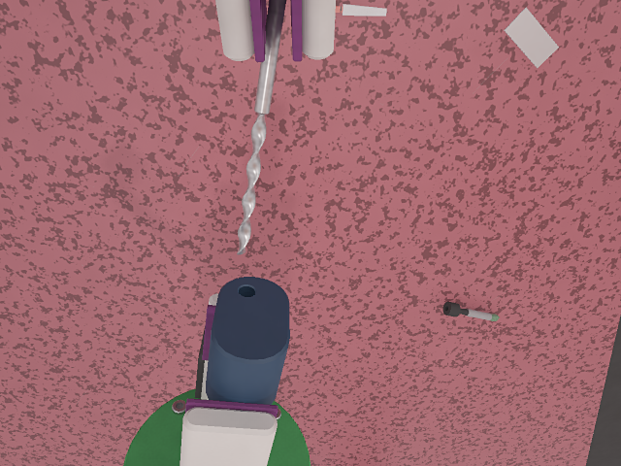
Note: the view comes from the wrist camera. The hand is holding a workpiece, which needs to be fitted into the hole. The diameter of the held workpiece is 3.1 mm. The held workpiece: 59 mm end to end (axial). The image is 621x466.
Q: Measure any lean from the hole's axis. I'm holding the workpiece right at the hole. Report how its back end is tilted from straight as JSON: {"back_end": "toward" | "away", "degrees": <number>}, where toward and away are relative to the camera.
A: {"back_end": "away", "degrees": 6}
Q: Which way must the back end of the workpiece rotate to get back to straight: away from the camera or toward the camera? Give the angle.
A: Toward the camera, 6°
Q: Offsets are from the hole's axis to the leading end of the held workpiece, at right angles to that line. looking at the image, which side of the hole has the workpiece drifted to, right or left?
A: left
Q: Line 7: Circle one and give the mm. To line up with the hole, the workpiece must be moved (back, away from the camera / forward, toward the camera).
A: Forward, toward the camera, 0.7 mm
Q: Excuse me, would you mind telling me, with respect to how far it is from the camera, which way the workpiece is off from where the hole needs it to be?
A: Too far from the camera
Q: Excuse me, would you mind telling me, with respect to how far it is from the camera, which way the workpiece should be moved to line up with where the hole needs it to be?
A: Nearer the camera
